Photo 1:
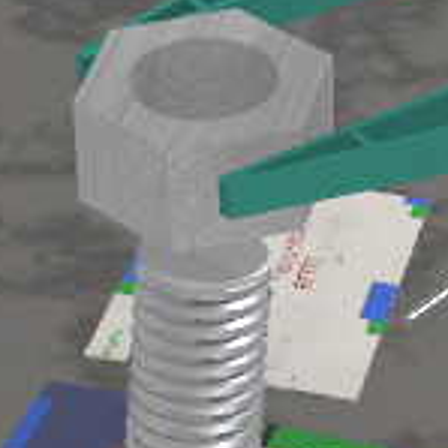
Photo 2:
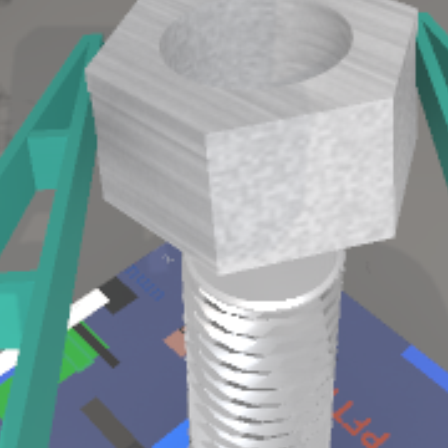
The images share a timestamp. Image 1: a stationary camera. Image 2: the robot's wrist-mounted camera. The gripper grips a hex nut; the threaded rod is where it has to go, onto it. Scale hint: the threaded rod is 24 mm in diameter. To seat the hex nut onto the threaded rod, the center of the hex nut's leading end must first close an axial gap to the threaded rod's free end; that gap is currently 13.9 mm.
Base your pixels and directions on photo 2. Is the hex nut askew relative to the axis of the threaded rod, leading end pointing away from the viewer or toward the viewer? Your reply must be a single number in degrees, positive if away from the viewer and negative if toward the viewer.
-8
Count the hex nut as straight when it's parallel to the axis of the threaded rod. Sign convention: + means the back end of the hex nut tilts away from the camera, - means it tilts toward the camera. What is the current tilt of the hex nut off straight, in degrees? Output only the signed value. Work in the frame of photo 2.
+8
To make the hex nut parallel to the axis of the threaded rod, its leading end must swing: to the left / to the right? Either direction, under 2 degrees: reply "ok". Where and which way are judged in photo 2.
Left
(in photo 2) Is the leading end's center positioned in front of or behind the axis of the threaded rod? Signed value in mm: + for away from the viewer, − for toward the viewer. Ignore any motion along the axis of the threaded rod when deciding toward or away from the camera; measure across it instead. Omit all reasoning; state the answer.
0
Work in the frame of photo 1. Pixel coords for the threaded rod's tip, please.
(204, 250)
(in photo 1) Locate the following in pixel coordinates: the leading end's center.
(206, 178)
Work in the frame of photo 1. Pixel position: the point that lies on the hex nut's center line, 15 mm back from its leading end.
(204, 105)
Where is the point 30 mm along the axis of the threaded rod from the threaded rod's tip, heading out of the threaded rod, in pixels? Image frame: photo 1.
(213, 93)
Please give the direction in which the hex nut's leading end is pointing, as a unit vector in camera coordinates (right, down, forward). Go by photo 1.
[0.09, 0.83, 0.54]
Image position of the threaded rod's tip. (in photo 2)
(263, 242)
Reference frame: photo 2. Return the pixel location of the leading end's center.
(264, 168)
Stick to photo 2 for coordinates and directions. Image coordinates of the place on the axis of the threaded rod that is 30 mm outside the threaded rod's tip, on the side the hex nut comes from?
(266, 78)
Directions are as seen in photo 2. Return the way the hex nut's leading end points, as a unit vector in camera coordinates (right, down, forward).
[0.08, 0.90, 0.43]
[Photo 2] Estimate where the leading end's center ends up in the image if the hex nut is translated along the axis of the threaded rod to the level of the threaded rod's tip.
(263, 240)
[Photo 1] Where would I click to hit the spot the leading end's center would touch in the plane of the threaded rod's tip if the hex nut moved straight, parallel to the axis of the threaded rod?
(202, 251)
